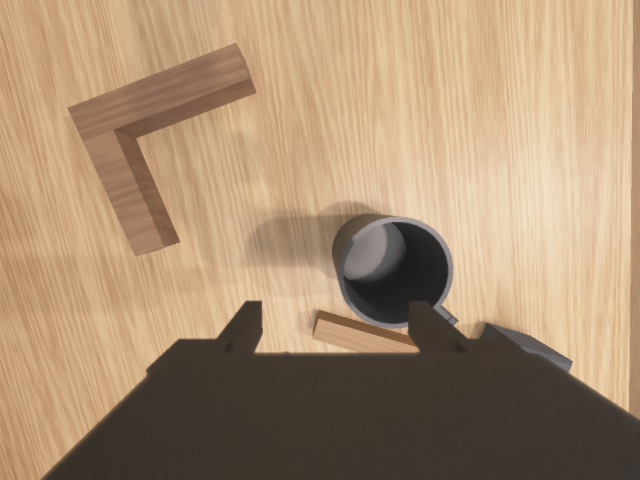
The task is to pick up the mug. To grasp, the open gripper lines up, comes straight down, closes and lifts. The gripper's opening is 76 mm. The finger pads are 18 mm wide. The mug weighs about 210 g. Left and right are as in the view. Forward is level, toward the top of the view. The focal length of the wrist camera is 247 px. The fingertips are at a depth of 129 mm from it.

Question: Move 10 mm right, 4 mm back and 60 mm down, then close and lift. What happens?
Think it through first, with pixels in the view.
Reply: Open fingertips: (294, 287) and (393, 287)
Their height above the table: 66 mm
Way in: clear.
The fingers overlap it by 20 mm from their tips.
Width at the pads: 12 mm
Once gripped, the pads press on it about 5° from head-on.
Weight: about 210 g
Center of mass: (383, 263), 39 mm horizontally from the middle of where it's gripped
The pads can hold that.
Answer: It's held firmly, and lifts cleanly.

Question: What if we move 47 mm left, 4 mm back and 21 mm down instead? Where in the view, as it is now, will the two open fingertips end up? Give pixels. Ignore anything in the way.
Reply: (193, 308) and (317, 308)

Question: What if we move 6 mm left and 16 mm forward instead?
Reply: (249, 286) and (397, 286)

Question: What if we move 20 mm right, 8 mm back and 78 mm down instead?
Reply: (308, 284) and (398, 284)

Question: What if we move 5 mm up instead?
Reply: (260, 321) and (411, 321)

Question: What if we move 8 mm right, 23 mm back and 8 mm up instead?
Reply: (277, 367) and (428, 367)

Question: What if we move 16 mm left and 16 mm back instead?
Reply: (234, 344) and (377, 345)

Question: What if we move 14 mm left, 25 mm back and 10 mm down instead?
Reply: (243, 350) and (375, 350)

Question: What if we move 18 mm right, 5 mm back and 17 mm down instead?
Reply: (299, 312) and (427, 312)
